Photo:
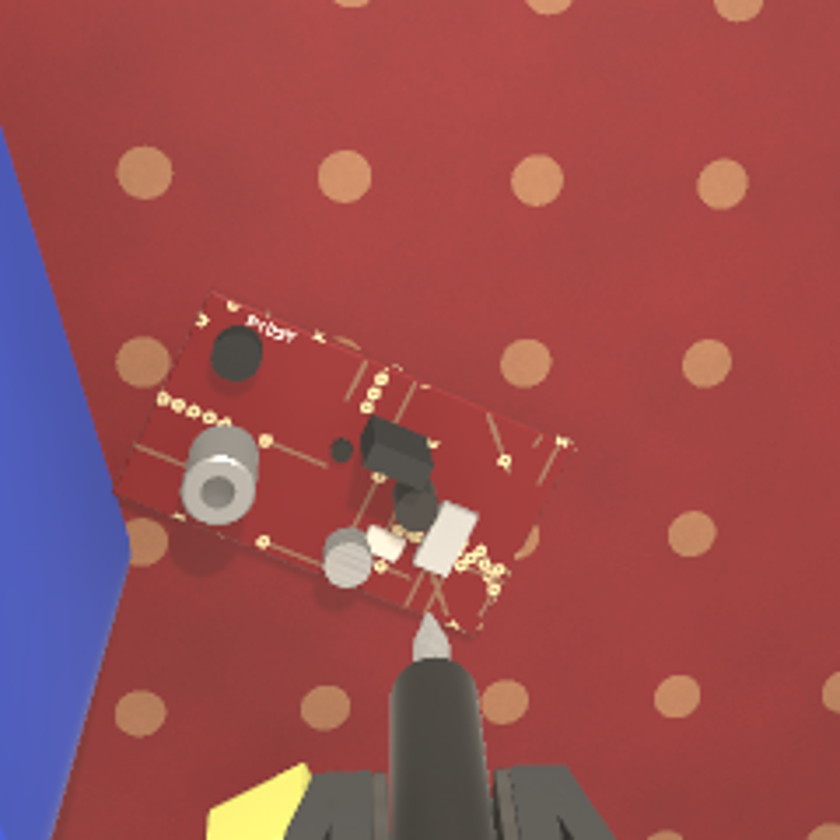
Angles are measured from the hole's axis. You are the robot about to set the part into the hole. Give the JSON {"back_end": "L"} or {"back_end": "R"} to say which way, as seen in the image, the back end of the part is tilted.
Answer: {"back_end": "L"}
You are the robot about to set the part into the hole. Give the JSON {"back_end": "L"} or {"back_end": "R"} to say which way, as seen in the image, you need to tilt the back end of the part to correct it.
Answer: {"back_end": "R"}
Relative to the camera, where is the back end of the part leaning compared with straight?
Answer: Toward the camera
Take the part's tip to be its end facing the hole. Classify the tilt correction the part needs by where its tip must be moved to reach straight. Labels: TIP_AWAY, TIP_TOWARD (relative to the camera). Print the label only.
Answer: TIP_TOWARD
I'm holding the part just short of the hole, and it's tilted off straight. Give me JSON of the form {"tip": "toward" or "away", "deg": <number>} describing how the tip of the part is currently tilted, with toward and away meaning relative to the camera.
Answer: {"tip": "away", "deg": 4}
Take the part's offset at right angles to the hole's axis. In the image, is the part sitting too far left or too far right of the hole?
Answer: Right
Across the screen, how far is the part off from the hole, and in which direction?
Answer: 27.1 mm to the right
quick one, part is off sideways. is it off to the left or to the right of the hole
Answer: to the right
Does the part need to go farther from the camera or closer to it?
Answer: Closer to the camera, by 1.0 mm.
